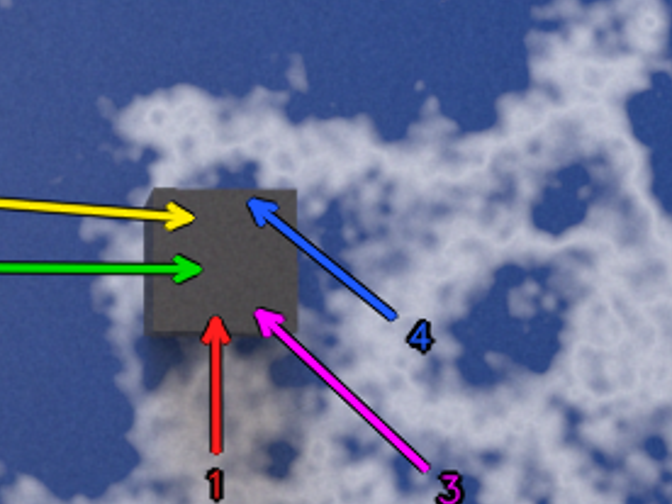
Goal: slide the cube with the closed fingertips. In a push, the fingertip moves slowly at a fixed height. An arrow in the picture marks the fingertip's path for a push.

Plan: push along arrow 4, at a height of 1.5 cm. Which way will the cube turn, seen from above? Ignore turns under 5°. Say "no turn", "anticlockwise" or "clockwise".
anticlockwise
